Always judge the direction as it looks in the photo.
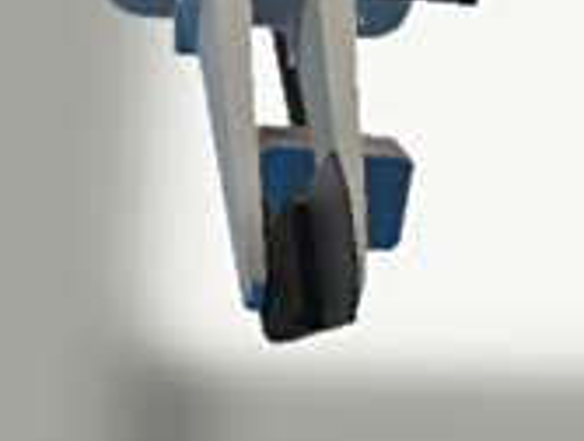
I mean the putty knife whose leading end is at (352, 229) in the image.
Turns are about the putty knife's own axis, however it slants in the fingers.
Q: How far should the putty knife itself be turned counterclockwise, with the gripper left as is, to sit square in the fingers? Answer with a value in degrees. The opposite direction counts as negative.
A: -10
